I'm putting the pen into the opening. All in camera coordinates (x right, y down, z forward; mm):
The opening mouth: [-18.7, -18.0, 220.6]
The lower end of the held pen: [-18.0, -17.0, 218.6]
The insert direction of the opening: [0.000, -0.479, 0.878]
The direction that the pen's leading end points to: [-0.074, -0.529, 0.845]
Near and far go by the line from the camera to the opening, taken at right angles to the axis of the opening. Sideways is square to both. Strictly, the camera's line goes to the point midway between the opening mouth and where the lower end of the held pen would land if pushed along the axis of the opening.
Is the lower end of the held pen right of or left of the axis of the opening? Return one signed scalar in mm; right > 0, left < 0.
+0.6
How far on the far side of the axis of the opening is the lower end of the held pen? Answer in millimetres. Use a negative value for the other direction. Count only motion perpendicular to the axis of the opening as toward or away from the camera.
-0.2
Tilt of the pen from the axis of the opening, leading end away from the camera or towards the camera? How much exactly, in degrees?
Towards, 2 deg
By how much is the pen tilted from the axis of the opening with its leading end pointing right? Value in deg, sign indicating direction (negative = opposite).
-5
